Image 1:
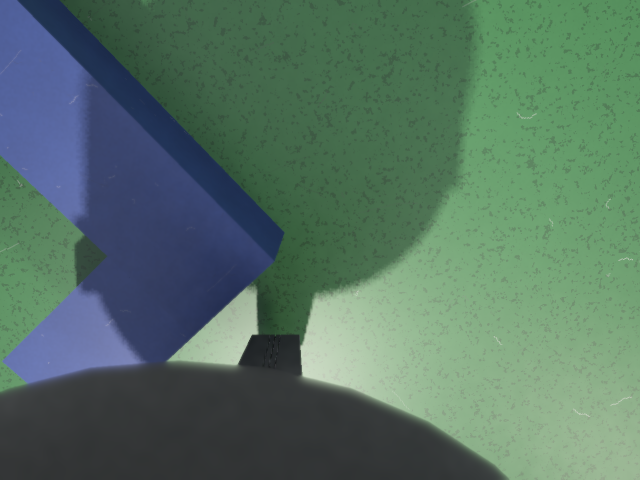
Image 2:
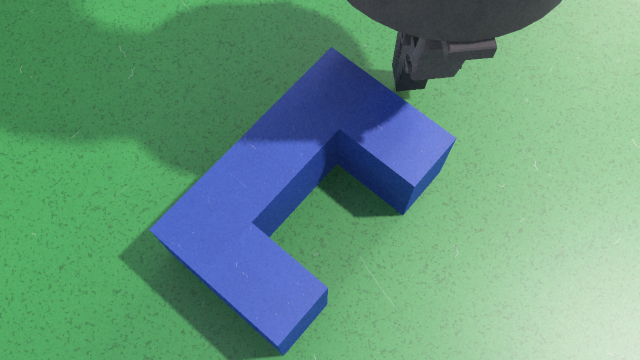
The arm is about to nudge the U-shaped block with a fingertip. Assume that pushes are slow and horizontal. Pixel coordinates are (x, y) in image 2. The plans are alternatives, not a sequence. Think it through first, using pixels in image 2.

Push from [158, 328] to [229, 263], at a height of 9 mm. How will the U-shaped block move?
Center of mass: [298, 190]
Looking along the push, its line passes 1 mm right of the center of mass.
That leaves almost no lever to turn it.
Answer: It slides along with almost no turn.

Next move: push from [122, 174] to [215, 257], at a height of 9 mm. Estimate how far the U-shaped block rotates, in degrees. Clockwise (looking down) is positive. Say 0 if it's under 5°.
Center of mass: [298, 190]
Looking along the push, its line passes 40 mm right of the center of mass.
Pushing on the right turns it counterclockwise.
Answer: -22

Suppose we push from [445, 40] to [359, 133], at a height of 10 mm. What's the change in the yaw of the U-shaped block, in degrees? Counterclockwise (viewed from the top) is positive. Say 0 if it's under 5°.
Center of mass: [298, 190]
Looking along the push, its line passes 1 mm left of the center of mass.
That leaves almost no lever to turn it.
Answer: 0

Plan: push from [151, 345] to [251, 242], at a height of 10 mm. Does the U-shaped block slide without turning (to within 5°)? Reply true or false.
Center of mass: [298, 190]
Looking along the push, its line passes 1 mm left of the center of mass.
That leaves almost no lever to turn it.
Answer: true
